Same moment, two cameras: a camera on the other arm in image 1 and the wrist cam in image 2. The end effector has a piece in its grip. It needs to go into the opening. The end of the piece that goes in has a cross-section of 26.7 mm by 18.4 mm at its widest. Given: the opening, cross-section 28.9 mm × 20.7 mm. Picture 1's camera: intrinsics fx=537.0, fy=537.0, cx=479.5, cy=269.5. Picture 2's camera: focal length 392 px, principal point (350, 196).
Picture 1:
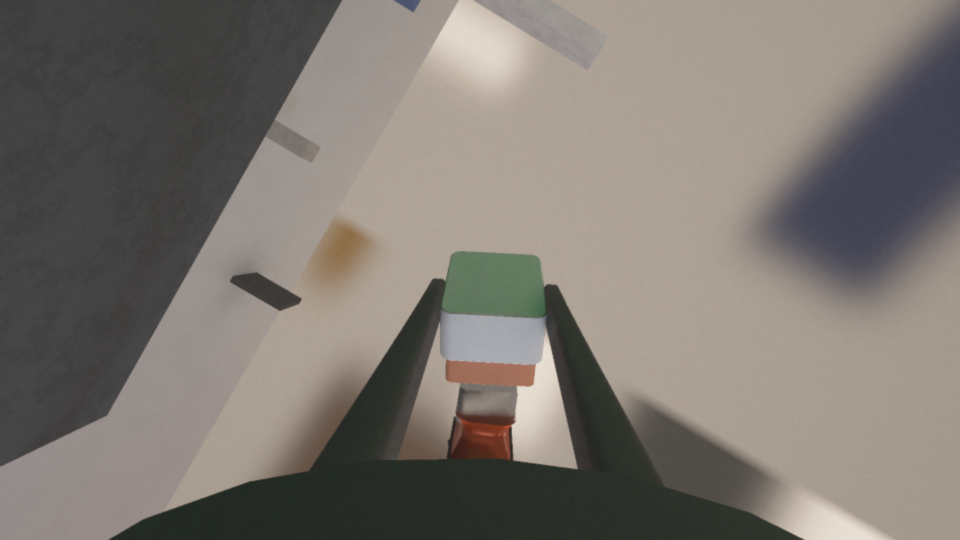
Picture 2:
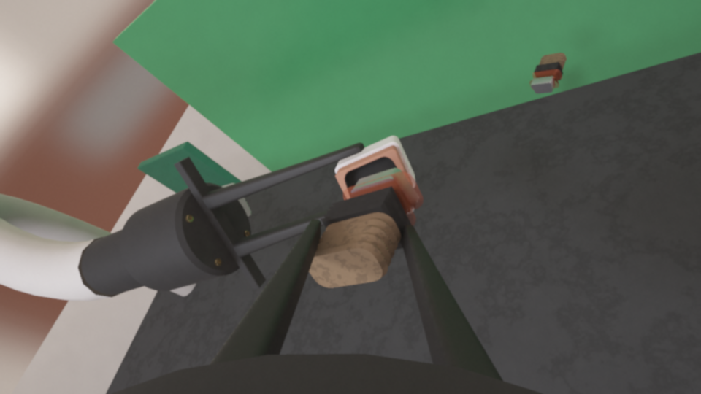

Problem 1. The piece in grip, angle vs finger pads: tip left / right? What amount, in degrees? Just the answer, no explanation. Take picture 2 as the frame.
right, 16.9°

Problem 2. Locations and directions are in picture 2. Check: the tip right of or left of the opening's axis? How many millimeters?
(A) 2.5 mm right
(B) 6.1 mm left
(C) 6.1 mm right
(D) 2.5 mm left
C

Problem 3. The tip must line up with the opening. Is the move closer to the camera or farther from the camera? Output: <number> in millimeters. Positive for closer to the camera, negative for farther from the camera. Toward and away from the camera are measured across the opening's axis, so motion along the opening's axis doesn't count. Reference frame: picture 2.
-3.6

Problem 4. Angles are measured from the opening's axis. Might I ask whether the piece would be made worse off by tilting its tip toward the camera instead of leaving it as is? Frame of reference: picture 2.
Yes

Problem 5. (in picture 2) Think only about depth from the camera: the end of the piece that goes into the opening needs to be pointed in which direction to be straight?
Away from the camera

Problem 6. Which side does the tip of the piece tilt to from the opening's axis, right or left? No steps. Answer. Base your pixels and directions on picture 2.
right

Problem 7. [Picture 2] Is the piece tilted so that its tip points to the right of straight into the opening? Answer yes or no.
yes

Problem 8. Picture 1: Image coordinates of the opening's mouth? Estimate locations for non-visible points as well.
(491, 349)

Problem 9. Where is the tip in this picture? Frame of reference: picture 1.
(489, 376)

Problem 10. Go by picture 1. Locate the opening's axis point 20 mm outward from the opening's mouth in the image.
(488, 400)

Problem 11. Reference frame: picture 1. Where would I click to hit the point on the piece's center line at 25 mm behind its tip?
(480, 447)

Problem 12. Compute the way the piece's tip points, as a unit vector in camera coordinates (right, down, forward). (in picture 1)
[0.12, -0.98, -0.18]

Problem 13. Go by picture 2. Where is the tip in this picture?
(386, 189)

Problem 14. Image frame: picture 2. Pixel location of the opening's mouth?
(374, 183)

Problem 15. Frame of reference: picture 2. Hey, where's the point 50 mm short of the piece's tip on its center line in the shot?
(348, 259)

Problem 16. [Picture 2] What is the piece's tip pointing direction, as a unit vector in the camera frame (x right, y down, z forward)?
[0.34, -0.52, 0.78]

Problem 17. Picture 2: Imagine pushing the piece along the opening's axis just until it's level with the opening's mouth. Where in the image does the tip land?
(387, 178)

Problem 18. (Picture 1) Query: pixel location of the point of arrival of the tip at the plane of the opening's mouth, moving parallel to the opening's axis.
(491, 336)

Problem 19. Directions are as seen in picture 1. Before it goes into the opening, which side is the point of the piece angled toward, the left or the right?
It's angled toward the right.
